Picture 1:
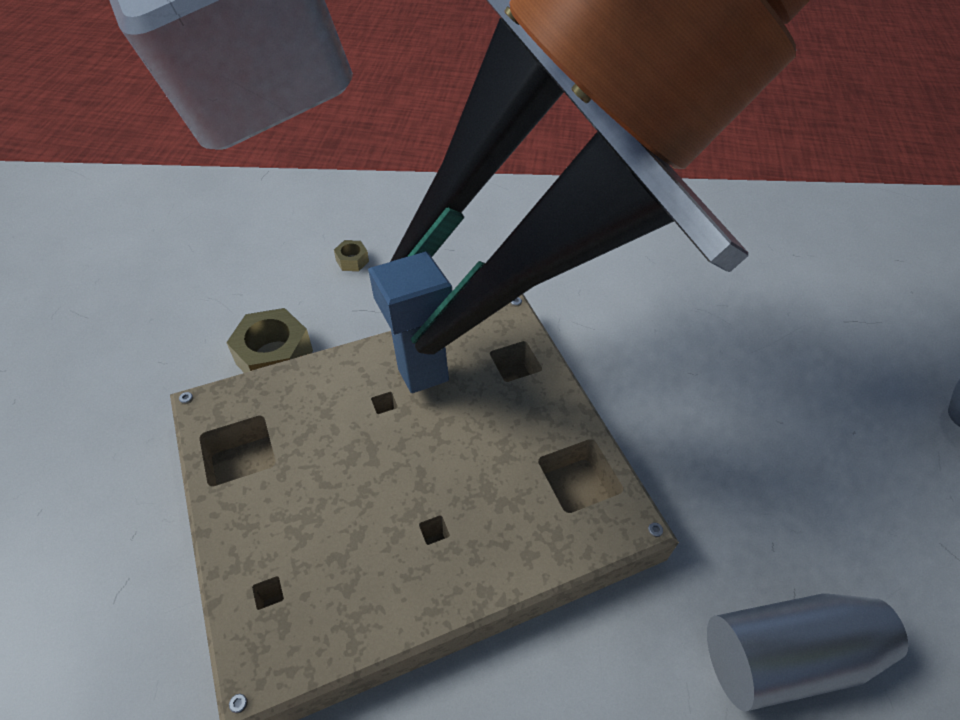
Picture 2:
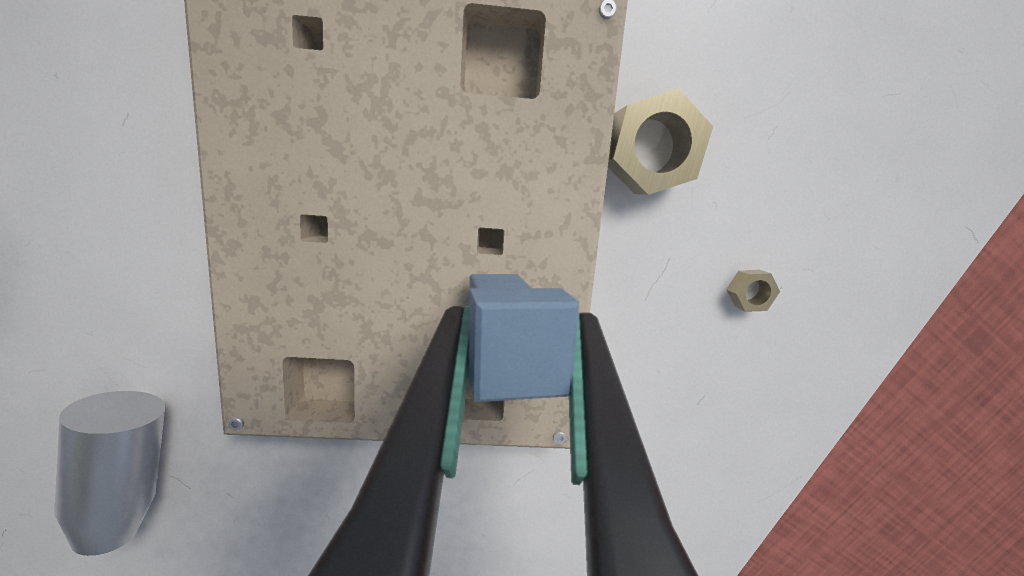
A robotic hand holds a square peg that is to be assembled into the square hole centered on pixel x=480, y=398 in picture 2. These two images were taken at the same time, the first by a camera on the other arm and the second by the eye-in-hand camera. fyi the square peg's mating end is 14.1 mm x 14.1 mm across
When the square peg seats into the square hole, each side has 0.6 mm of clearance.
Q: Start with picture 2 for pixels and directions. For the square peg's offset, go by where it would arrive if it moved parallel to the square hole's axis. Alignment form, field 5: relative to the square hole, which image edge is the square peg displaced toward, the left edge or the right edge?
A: Right edge
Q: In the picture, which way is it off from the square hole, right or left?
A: right
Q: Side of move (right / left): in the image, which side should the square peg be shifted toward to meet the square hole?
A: Left
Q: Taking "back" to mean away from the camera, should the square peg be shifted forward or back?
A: back
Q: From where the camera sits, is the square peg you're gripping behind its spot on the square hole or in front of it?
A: In front
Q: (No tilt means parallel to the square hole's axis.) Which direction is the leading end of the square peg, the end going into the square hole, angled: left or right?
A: left
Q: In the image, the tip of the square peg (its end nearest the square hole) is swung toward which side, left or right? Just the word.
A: left
